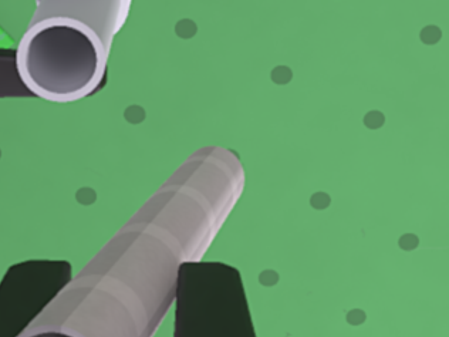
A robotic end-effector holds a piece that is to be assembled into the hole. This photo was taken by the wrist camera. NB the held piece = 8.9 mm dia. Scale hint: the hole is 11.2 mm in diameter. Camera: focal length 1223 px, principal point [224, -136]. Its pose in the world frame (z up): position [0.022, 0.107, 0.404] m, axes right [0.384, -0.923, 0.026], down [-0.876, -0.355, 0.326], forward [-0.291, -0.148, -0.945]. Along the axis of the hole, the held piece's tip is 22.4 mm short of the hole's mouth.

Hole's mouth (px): [61, 59]
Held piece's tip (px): [212, 178]
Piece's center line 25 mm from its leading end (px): [180, 219]
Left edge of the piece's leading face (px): [181, 171]
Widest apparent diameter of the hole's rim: 72 px
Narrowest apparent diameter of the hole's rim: 68 px
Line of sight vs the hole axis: 21°
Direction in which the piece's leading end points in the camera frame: [0.14, 0.06, 0.99]
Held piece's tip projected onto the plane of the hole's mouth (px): [213, 115]
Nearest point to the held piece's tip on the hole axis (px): [40, 115]

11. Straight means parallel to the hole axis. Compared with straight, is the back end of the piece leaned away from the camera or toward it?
Toward the camera

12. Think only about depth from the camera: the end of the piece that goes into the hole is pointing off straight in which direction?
Away from the camera

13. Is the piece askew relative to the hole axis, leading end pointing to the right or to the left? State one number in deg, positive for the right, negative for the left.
11

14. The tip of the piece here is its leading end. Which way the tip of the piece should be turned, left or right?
It should be turned to the left.

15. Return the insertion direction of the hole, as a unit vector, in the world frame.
[-0.12, -0.07, -0.99]

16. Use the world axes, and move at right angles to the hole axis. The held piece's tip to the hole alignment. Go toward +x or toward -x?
-x

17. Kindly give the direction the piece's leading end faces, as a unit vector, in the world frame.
[-0.28, -0.30, -0.91]

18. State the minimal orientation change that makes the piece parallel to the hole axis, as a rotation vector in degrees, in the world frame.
[13, -10, -1]

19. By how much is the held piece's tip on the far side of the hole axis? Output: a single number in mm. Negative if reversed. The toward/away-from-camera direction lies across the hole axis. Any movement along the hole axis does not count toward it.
5
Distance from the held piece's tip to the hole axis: 25 mm
